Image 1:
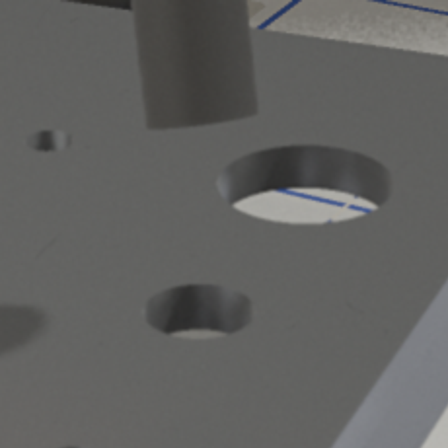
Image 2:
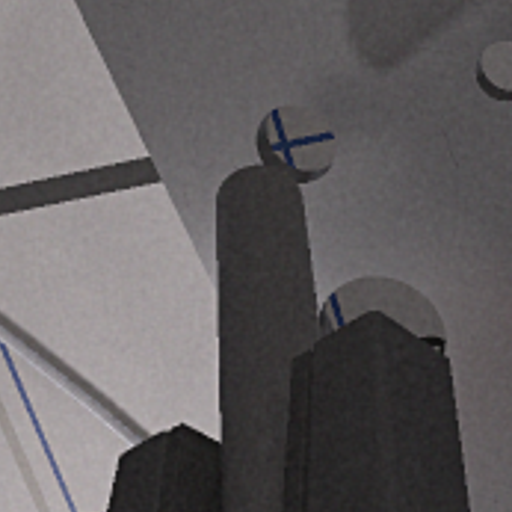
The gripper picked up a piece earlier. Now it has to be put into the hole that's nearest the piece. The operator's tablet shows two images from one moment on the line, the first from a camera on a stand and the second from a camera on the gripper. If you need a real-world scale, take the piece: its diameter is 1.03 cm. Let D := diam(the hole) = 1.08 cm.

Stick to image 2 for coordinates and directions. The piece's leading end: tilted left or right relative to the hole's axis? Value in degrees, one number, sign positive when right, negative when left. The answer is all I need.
-18
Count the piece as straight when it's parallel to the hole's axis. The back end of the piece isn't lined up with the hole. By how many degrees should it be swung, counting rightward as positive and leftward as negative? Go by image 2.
-18°
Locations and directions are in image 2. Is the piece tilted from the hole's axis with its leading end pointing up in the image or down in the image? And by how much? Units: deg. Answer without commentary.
up, 9°
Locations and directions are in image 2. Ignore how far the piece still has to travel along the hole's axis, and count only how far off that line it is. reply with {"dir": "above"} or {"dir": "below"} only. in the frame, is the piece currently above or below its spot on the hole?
{"dir": "below"}
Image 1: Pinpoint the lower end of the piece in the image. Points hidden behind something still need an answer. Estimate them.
x=202, y=120
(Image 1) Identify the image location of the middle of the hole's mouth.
x=199, y=310
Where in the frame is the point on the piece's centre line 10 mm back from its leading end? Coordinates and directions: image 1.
x=189, y=6
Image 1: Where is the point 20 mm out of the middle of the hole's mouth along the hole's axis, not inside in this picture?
x=200, y=112
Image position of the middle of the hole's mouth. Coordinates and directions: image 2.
x=295, y=144
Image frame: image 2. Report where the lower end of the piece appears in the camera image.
x=259, y=203
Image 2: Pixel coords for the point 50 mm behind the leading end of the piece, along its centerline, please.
x=282, y=497
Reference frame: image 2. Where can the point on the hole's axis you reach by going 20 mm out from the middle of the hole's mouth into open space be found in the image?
x=250, y=199
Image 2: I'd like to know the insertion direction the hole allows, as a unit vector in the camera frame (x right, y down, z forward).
[0.19, -0.42, 0.89]
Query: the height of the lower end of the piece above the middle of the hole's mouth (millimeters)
18.7 mm
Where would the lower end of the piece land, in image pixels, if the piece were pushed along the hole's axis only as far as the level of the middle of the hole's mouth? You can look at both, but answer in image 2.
x=301, y=151
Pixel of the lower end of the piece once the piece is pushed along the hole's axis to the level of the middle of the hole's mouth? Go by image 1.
x=200, y=304
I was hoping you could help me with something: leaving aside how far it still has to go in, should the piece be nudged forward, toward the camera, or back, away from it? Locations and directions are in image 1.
forward
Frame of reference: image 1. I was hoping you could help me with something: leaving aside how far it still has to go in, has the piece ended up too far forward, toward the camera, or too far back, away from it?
back
